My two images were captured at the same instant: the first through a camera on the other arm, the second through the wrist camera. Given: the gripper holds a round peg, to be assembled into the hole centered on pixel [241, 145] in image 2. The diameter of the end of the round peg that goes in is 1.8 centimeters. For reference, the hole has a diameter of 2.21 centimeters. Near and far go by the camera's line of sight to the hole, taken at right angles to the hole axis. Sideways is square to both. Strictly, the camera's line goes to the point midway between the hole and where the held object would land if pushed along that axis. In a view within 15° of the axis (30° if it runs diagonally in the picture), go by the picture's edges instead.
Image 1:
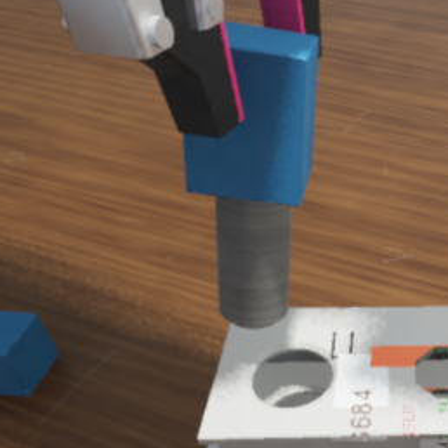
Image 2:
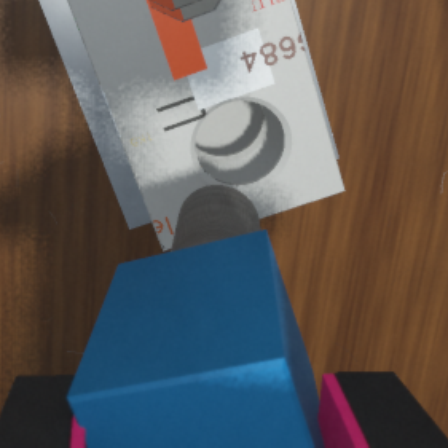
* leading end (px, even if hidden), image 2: [218, 219]
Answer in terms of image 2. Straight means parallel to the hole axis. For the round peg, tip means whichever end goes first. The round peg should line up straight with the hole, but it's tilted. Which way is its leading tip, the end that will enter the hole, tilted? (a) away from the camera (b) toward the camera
a
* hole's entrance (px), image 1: [292, 373]
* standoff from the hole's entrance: 12 mm
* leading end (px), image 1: [253, 314]
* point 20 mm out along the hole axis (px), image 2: [264, 180]
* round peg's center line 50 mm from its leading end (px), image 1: [254, 133]
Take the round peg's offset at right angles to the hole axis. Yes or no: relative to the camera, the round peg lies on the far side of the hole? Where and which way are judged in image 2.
Yes
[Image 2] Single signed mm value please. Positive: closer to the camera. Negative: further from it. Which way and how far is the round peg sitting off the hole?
-8
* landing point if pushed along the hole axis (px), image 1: [261, 344]
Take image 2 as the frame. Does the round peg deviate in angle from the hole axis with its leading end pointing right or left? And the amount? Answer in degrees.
right, 9°
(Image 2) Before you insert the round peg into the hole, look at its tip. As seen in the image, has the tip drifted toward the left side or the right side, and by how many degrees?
The right side, 9 degrees
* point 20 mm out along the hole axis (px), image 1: [280, 320]
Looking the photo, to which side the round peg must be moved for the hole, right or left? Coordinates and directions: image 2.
Right
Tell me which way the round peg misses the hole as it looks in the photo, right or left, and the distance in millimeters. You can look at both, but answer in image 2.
Left, 13 millimeters
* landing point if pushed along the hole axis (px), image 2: [209, 196]
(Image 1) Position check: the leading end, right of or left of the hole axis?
left
